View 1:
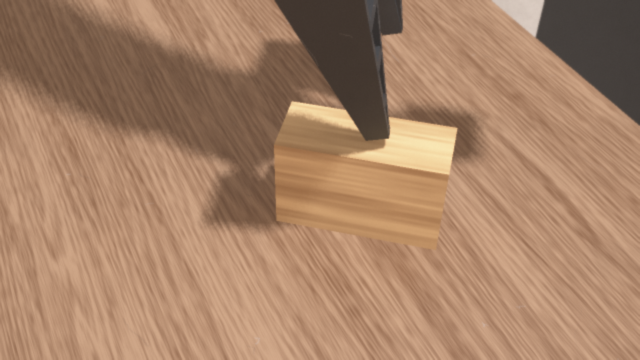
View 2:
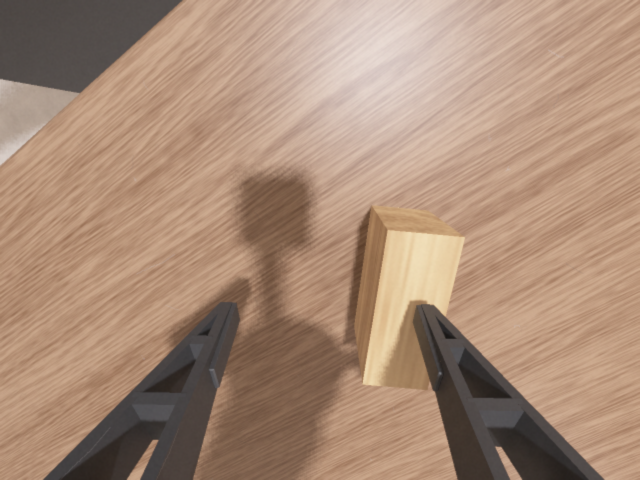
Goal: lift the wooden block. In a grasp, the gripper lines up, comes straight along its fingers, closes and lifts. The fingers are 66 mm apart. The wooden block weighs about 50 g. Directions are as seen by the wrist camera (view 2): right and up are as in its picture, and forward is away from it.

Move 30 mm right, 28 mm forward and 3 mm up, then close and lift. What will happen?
It's held firmly, and lifts cleanly.
